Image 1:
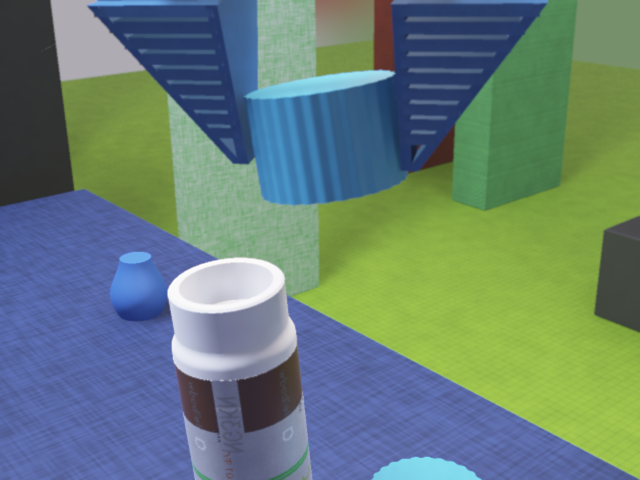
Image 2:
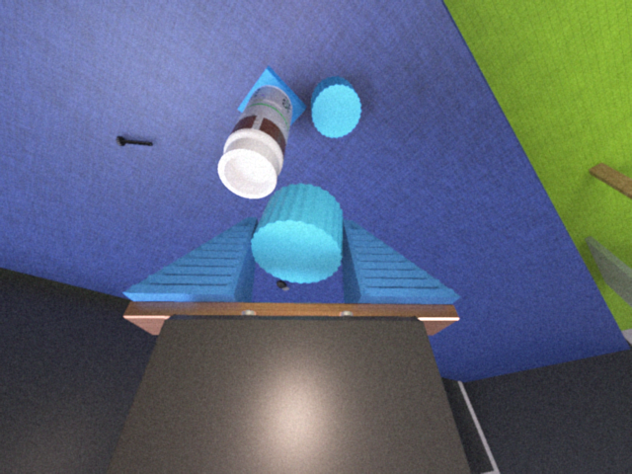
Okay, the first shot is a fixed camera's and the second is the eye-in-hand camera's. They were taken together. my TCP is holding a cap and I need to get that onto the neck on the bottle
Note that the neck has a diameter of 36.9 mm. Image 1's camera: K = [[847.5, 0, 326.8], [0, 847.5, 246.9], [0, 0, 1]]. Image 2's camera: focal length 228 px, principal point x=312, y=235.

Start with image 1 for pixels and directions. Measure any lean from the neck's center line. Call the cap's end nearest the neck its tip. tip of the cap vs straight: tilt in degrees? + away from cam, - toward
-7.7°
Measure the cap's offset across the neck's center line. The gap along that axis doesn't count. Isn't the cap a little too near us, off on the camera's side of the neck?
Yes
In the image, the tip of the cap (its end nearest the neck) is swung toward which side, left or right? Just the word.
right
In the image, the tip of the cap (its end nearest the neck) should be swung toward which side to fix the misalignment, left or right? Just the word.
left
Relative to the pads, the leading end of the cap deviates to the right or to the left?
right
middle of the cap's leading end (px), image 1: x=334, y=184
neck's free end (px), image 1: x=226, y=282
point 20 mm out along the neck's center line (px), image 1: x=217, y=224
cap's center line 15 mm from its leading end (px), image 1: x=326, y=133
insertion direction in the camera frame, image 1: [0.08, 0.91, 0.41]
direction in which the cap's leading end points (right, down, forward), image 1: [0.15, 0.95, 0.29]
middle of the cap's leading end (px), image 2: x=304, y=217
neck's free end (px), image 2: x=247, y=176
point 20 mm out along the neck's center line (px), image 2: x=240, y=197
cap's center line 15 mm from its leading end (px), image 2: x=300, y=235
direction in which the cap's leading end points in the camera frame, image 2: [0.12, -0.68, 0.73]
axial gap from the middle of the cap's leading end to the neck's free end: 33.5 mm
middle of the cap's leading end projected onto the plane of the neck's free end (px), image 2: x=306, y=180
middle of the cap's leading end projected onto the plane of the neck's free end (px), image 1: x=343, y=287
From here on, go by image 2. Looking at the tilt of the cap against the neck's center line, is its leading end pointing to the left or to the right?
right
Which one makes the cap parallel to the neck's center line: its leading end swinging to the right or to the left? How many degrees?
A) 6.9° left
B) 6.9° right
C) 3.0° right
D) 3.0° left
A
